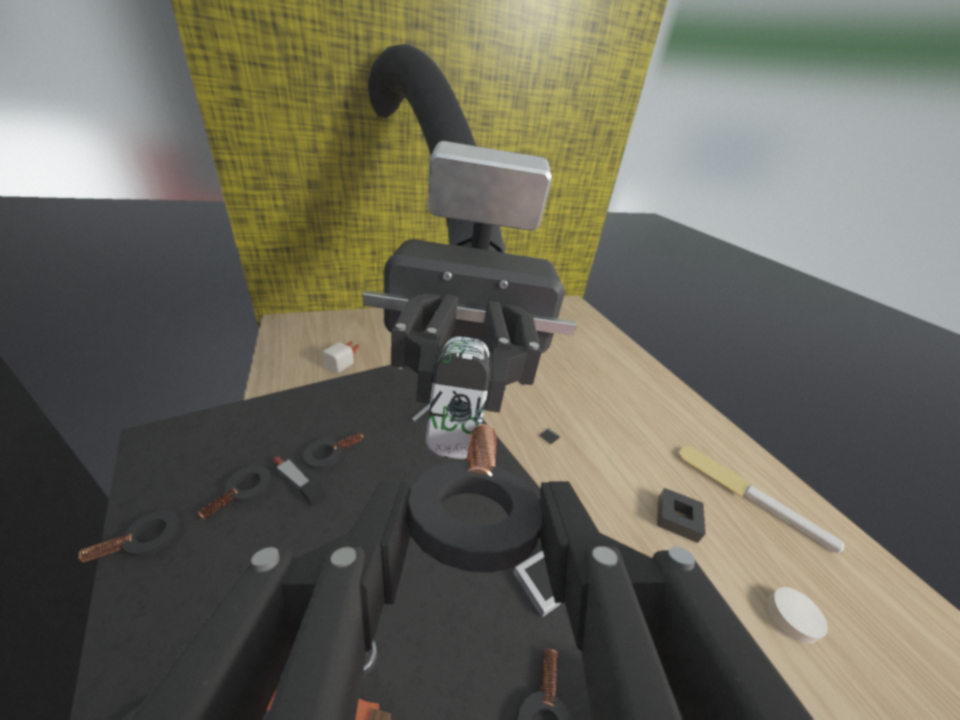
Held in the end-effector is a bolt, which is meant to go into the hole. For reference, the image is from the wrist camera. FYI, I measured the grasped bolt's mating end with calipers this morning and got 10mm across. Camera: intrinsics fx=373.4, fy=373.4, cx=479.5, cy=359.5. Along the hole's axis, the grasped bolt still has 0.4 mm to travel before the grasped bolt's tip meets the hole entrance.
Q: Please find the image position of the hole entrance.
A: (458, 412)

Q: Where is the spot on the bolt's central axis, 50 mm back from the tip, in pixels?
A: (472, 527)

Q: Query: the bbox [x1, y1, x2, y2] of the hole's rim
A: [445, 399, 472, 424]

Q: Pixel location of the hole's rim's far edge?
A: (457, 424)

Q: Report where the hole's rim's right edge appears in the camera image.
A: (472, 413)

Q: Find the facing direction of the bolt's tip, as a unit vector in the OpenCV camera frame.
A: [0.07, -0.28, 0.96]

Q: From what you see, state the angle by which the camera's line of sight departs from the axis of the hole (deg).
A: 23°

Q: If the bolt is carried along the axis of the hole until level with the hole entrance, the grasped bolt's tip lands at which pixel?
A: (483, 434)

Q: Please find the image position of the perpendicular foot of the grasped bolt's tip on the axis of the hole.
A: (458, 412)

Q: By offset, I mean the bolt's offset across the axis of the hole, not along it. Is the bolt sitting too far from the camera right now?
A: Yes

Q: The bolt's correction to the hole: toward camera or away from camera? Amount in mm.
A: Toward camera, 8.6 mm.

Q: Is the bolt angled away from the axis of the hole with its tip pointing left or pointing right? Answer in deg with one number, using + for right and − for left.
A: 3

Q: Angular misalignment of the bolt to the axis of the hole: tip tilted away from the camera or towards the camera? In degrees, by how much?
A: towards, 2°

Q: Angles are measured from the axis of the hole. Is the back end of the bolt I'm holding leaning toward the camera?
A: No.
